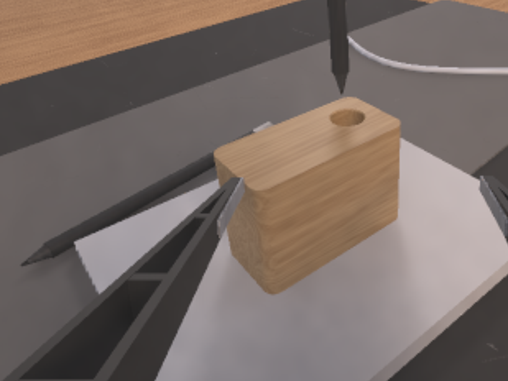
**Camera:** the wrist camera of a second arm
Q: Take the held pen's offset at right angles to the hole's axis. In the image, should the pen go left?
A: No
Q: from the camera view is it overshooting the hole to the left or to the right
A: to the left
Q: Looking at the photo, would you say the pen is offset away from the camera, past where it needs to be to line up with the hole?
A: Yes
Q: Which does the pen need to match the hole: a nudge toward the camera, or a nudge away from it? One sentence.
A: It needs a nudge toward the camera.
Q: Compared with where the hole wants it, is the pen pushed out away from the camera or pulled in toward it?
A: Pushed out
